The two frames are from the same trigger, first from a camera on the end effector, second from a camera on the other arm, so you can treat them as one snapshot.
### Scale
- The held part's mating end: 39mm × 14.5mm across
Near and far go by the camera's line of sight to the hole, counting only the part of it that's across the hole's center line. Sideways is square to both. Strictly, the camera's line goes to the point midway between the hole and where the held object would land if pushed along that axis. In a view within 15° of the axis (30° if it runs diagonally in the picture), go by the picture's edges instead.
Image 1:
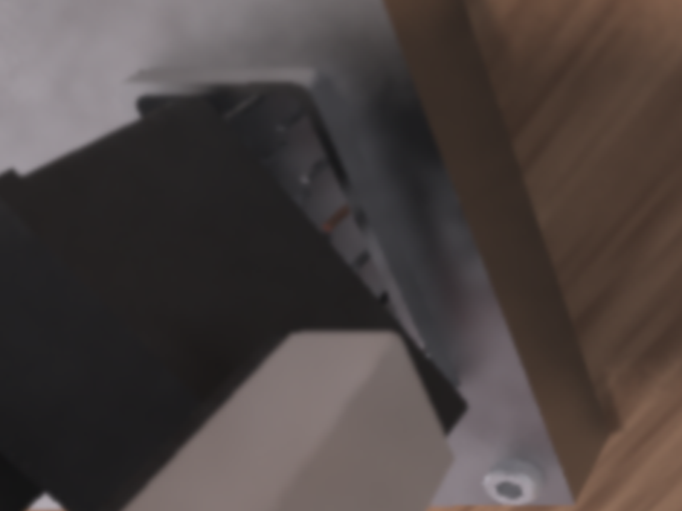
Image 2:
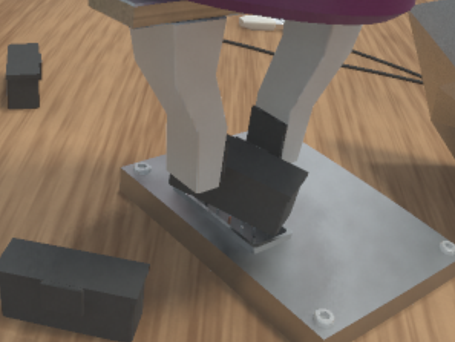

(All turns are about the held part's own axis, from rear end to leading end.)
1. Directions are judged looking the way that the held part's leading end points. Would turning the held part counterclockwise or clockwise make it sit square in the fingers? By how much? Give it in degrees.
Clockwise, 25°

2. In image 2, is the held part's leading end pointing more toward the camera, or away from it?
Away

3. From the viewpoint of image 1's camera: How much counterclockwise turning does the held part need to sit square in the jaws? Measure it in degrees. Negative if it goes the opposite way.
-25
